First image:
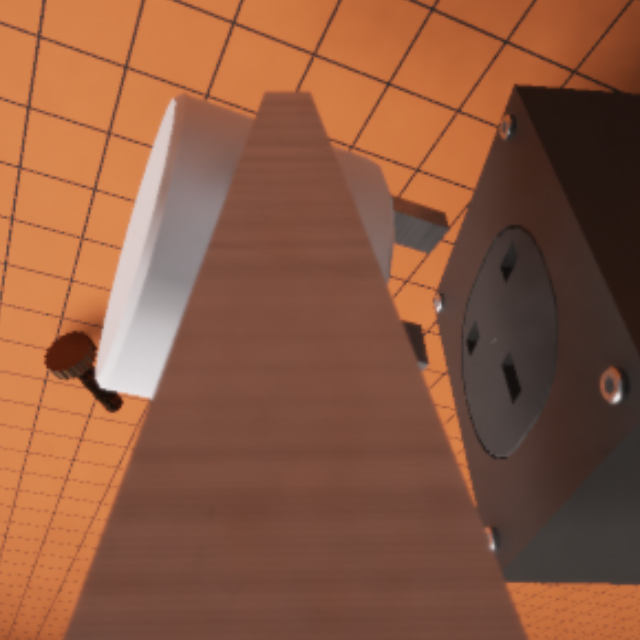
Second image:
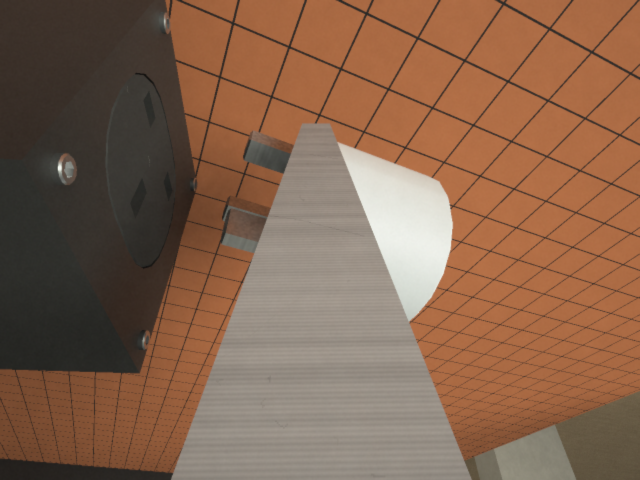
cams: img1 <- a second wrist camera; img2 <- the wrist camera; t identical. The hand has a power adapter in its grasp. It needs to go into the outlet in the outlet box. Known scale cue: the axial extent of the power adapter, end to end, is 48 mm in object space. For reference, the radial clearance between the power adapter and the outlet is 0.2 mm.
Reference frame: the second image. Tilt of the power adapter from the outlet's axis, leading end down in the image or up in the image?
Up
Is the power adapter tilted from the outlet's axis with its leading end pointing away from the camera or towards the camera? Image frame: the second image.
Towards
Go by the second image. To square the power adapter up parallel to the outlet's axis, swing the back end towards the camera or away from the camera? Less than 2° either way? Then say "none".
Towards
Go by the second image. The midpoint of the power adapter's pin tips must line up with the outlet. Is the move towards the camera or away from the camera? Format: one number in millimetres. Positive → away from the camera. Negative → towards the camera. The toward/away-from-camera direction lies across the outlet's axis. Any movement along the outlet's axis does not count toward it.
-4.0
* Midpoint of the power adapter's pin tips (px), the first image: (414, 316)
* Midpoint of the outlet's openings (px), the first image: (501, 342)
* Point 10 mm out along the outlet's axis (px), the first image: (446, 340)
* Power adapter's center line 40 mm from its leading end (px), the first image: (187, 254)
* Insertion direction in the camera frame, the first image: [1.00, 0.05, 0.08]
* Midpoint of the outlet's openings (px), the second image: (148, 175)
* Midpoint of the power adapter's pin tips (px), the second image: (229, 203)
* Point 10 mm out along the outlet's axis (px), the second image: (193, 178)
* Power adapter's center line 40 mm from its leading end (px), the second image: (375, 247)
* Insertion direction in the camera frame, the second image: [-1.00, -0.06, -0.07]
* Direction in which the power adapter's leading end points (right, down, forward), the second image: [-0.92, -0.27, -0.29]
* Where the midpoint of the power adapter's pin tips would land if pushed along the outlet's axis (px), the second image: (154, 198)
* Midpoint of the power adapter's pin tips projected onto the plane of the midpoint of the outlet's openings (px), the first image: (513, 321)
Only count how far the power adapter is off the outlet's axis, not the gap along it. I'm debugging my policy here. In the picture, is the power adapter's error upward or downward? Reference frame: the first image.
Upward
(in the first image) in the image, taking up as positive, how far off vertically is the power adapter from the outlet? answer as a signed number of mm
+3.9 mm
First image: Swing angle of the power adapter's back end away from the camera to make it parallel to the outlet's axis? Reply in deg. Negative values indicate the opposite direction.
14.4
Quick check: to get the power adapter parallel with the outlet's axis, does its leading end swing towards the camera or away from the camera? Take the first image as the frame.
Towards
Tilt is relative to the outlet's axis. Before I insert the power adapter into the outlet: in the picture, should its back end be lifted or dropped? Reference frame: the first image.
Dropped
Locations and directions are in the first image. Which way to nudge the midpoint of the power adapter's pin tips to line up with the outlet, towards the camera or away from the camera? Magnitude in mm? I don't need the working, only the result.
Away, 5.3 mm
